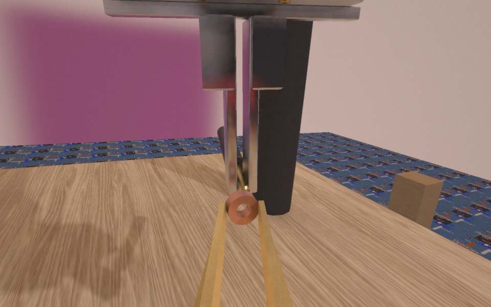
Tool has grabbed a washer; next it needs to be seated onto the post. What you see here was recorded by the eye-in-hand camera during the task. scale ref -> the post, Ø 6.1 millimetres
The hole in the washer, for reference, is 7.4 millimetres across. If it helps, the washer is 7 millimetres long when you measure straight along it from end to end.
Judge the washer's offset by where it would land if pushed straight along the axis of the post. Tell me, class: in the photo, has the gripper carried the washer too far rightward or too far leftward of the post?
It has carried it too far leftward.
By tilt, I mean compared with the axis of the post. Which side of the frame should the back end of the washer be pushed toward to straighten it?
Left
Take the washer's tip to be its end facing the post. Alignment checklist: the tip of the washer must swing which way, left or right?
right
